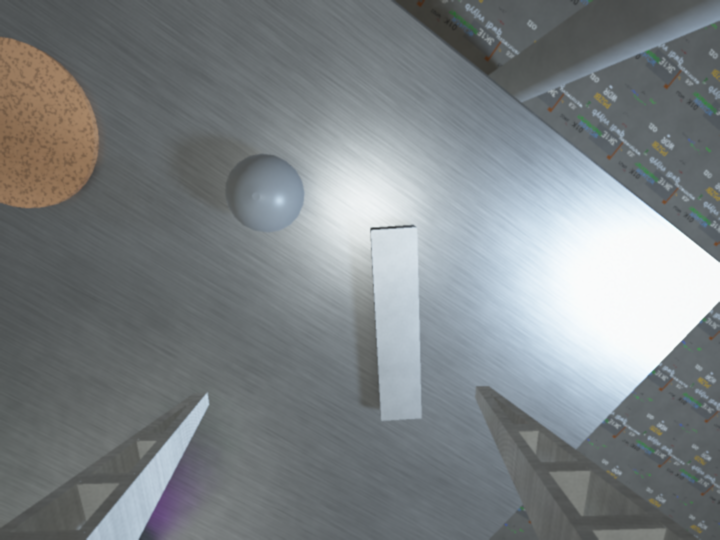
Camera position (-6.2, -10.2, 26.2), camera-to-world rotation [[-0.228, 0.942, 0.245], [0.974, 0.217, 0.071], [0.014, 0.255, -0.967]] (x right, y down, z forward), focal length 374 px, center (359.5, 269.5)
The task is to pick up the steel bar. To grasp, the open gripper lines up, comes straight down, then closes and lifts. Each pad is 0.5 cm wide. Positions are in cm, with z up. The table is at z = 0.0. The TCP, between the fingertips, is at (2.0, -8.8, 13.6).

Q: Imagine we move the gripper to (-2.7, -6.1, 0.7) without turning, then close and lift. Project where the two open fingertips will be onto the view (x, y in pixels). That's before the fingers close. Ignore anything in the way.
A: (327, 238) and (475, 235)

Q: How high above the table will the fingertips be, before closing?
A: 0.7 cm

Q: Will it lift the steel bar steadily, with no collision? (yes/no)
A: no
